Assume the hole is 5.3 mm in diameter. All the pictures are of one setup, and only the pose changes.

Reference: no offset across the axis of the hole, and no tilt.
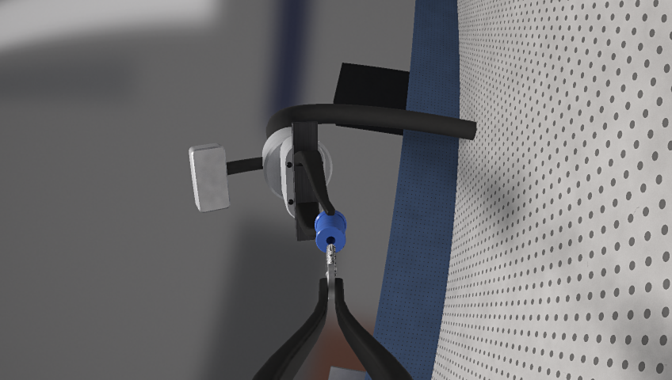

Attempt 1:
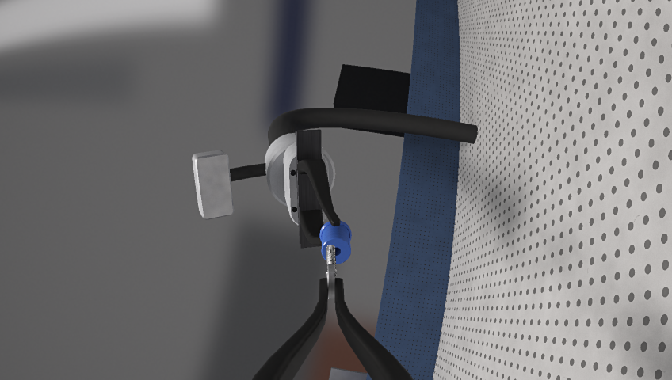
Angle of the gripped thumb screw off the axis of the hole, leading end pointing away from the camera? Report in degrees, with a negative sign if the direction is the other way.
0
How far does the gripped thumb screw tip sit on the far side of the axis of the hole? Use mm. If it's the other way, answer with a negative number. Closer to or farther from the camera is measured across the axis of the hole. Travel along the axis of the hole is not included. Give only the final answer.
-6.5
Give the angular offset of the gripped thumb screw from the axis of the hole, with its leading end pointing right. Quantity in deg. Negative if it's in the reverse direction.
0
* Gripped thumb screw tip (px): (330, 248)
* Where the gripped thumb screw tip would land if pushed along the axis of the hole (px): (330, 241)
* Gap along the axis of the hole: 8.8 mm

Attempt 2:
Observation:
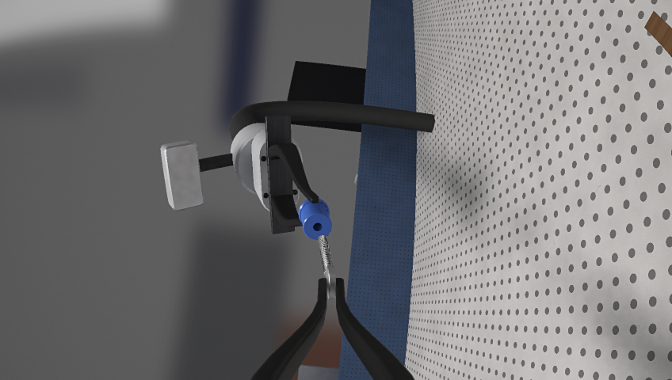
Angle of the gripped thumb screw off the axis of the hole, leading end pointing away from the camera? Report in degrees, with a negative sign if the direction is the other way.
-10
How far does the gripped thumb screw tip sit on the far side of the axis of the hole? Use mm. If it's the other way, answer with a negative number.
-1.5
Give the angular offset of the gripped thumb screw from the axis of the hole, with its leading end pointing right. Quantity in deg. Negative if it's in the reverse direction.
3
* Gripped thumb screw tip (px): (322, 238)
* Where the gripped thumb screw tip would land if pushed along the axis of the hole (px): (318, 224)
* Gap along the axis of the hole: 19.0 mm

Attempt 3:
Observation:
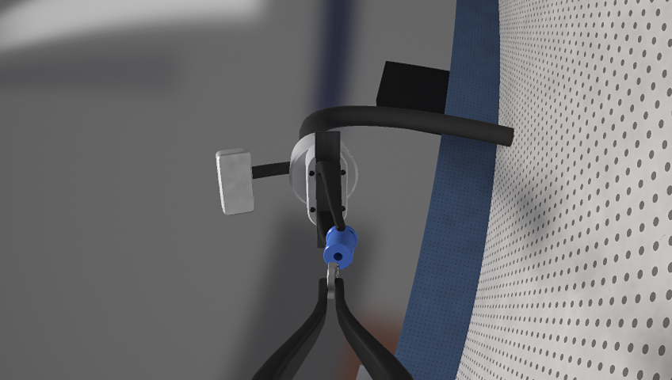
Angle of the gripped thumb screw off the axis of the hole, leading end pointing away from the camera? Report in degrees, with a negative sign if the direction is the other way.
21
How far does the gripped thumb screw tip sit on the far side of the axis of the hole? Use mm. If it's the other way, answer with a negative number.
1.4
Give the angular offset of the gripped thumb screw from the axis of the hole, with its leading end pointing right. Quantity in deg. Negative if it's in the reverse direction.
0
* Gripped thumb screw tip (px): (334, 266)
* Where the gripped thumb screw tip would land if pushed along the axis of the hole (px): (336, 258)
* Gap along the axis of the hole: 9.2 mm

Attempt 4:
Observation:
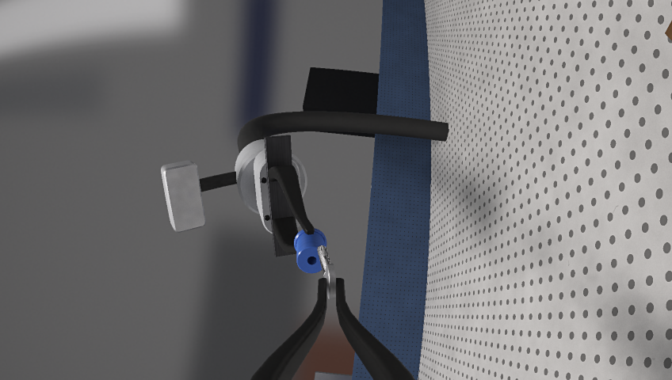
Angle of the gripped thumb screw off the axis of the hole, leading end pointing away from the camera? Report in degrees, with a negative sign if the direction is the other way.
0
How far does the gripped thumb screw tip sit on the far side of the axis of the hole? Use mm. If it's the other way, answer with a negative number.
-7.5
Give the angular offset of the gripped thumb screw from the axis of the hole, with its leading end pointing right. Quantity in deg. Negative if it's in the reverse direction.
-3
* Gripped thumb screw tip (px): (321, 249)
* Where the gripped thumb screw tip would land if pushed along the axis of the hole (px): (321, 247)
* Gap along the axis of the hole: 2.1 mm

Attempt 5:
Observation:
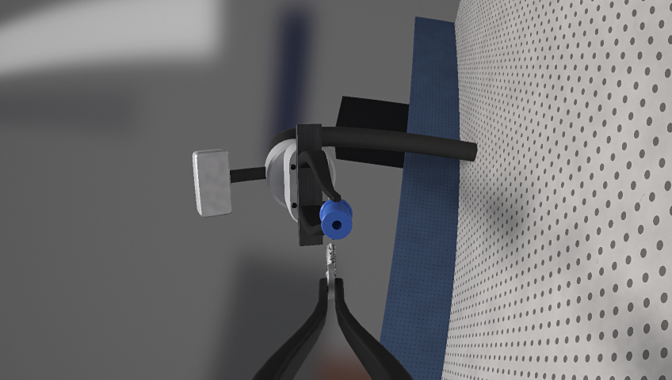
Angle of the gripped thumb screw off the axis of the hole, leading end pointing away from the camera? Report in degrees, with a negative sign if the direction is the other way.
-7
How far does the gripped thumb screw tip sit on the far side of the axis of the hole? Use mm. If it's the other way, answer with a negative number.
10.2
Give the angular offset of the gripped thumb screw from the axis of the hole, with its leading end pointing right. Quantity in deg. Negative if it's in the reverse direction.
0
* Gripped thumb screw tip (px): (330, 246)
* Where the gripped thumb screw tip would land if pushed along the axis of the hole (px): (330, 243)
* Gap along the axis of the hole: 5.9 mm
